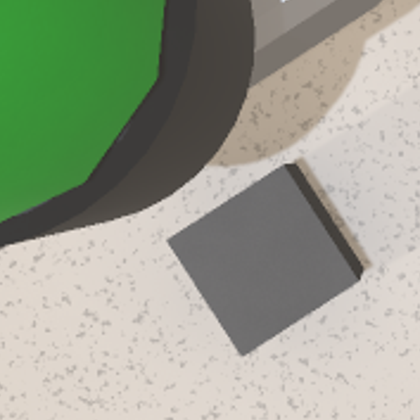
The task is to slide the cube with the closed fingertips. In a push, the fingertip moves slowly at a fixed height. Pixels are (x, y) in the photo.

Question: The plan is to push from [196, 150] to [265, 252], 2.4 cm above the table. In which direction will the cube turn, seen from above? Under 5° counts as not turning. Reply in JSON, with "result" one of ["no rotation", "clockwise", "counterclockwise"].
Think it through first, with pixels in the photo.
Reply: In the photo, it goes mostly down.
The center of mass is at [270, 255].
The push's line passes through the center of mass.
Pushing down, through the center of mass, slides it with almost no turn.
Answer: {"result": "no rotation"}
